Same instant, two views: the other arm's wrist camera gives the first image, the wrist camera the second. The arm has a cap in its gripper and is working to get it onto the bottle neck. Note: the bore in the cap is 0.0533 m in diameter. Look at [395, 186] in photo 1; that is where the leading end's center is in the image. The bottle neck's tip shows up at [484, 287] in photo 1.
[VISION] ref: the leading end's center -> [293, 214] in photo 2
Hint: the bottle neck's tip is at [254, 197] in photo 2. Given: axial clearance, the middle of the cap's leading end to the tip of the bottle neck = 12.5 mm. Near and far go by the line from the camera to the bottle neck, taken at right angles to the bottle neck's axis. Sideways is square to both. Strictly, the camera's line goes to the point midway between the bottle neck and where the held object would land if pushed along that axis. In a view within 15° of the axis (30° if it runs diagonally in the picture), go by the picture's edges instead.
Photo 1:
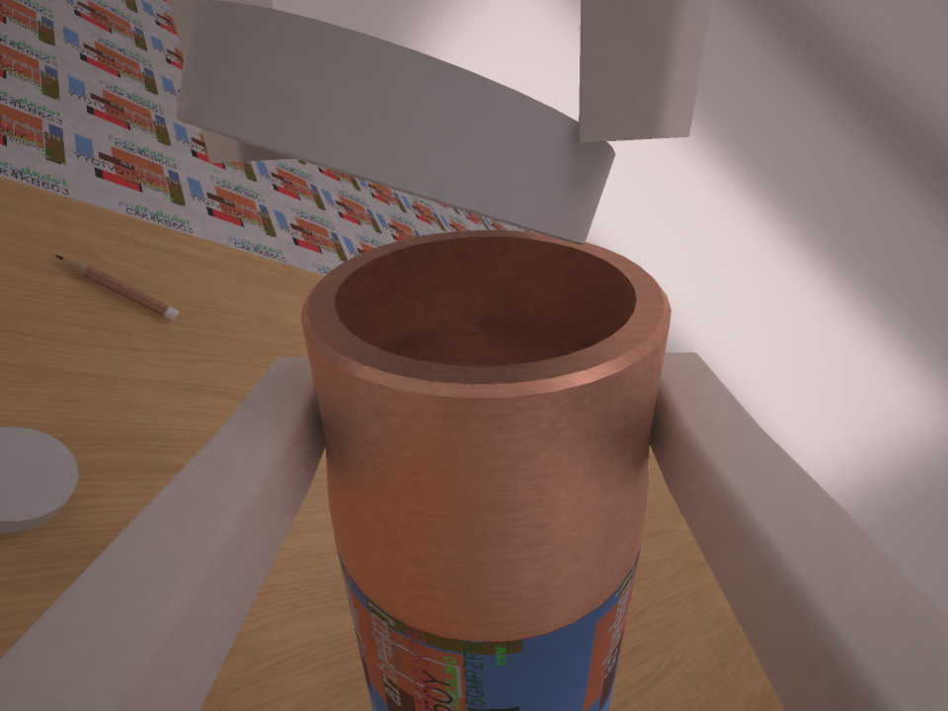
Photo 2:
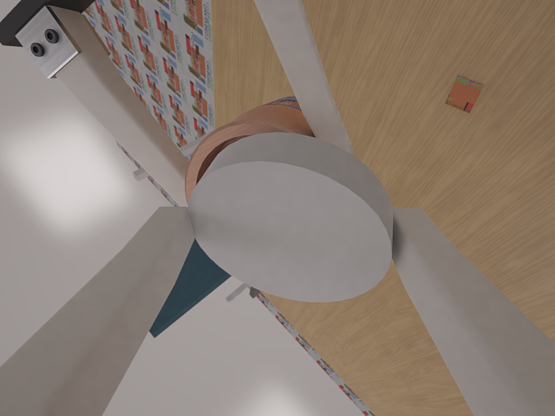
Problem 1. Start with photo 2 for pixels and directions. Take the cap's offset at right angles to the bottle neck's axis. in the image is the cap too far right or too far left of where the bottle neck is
too far right
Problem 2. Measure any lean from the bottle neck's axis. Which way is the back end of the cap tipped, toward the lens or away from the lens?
Away from the lens
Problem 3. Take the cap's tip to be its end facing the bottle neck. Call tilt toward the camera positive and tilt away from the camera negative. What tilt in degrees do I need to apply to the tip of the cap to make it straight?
-24°
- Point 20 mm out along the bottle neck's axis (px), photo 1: [482, 140]
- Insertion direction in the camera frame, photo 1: [0.02, 0.85, 0.52]
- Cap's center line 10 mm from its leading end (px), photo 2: [285, 239]
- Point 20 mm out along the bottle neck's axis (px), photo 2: [238, 220]
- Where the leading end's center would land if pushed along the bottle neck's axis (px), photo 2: [298, 200]
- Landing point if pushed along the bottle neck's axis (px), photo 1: [402, 267]
